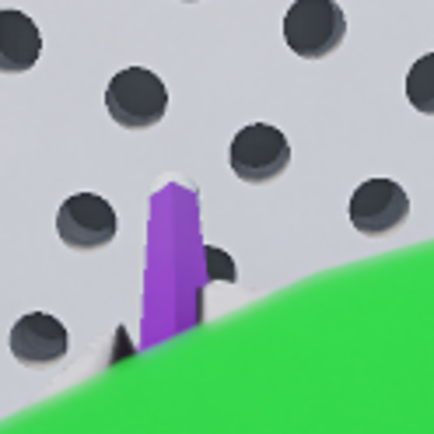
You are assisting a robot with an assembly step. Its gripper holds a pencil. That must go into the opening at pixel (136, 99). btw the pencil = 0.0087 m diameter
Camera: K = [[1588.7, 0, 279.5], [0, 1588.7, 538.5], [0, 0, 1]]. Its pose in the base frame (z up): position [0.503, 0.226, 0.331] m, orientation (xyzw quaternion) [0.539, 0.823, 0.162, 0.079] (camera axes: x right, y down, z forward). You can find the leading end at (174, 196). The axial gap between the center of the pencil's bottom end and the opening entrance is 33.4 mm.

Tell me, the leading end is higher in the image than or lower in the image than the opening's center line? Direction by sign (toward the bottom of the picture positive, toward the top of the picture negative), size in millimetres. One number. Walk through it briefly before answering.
Leading end at (174, 196), opening at (136, 99)
Gap along the axis ≈ 33.4 mm
Pushed straight in, it lands at (177, 169)
Its miss has a component of 70.6 px toward the bottom of the picture
Scale that way ≈ 5.52 px/mm
Offset = 70.6 / 5.52 = 12.8 mm
Answer: 12.8

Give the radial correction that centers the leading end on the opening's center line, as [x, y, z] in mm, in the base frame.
[-8.7, -11.8, 0.0]

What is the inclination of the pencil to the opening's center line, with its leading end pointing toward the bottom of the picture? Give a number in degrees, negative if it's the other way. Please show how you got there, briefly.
Leading end at (174, 196)
50 mm back along its center line: (175, 247)
If it were straight, that would be at (167, 250)
The difference has a component of 3.2 px toward the top of the picture
At about 7.24 px/mm, that's 3.2 / 7.24 = 0.4 mm
Its rear end leans asin(0.4 / 50) = 0° that way
Answer: 0

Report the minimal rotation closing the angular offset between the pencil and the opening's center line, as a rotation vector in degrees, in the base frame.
[1, 1, 0]

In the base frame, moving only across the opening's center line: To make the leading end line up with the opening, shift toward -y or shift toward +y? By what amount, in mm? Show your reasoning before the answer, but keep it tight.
Move to the right ≈ -7.2 mm, along [-0.41, 0.91, 0.00]
Move toward the bottom of the picture ≈ -12.8 mm, along [0.91, 0.41, 0.00]
y: -7.2 × 0.91 + -12.8 × 0.41 = -11.8 mm
Answer: -y, 11.8 mm

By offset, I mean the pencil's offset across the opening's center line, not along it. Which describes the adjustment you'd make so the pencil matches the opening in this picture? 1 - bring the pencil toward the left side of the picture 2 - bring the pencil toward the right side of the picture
1

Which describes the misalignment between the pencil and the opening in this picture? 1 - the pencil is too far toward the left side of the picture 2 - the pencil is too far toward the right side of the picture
2
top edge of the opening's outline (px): (135, 66)
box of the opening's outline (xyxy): [105, 66, 167, 131]
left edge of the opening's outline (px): (105, 99)
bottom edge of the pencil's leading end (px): (174, 216)
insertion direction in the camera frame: [-0.05, -0.35, 0.94]
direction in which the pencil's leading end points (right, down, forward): [-0.07, -0.34, 0.94]
